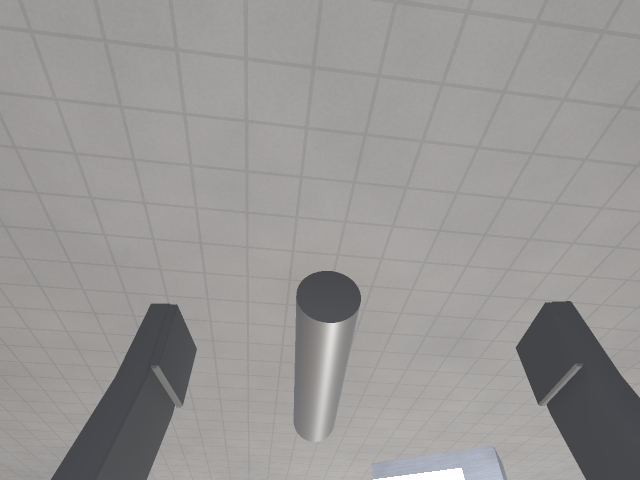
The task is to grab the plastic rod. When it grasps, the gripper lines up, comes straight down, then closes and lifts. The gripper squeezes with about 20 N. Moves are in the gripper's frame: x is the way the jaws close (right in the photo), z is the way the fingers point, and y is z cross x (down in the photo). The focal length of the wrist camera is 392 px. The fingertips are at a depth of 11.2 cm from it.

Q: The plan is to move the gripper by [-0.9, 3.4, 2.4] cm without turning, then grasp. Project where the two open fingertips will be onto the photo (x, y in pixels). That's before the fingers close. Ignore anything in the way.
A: [202, 322] and [450, 321]

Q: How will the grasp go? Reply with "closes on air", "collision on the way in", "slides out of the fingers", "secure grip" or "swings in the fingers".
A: secure grip

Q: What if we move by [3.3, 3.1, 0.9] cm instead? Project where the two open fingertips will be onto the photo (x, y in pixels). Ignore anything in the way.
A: [309, 353] and [580, 352]

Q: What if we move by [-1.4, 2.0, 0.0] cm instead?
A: [158, 361] and [460, 360]

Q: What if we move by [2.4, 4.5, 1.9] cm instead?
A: [286, 349] and [529, 348]
